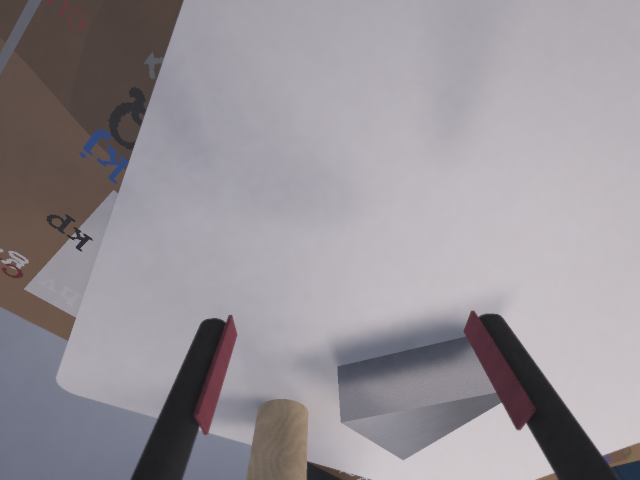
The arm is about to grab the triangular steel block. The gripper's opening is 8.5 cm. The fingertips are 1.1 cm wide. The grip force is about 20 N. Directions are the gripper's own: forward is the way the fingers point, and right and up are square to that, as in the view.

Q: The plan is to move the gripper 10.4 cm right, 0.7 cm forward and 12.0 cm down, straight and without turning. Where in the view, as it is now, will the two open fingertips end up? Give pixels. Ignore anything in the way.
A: (441, 445) and (580, 443)

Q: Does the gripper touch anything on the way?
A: No

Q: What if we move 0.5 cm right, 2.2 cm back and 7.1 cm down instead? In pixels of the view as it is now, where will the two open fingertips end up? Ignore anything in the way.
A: (262, 474) and (457, 471)

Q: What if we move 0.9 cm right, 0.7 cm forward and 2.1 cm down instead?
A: (268, 344) and (466, 341)

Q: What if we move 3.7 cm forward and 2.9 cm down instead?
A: (262, 306) and (421, 304)
